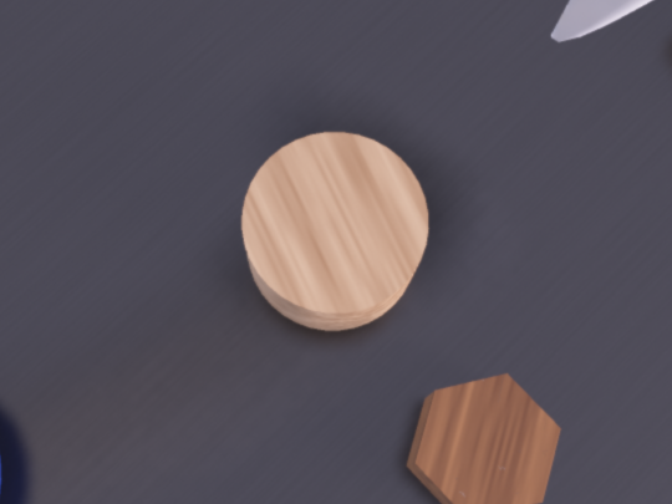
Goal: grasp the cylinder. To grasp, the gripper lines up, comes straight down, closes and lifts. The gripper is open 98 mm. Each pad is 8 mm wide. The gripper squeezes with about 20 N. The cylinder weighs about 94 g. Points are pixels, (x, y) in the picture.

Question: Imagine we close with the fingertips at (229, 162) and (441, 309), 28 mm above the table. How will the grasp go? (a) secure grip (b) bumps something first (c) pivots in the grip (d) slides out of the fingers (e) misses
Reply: a
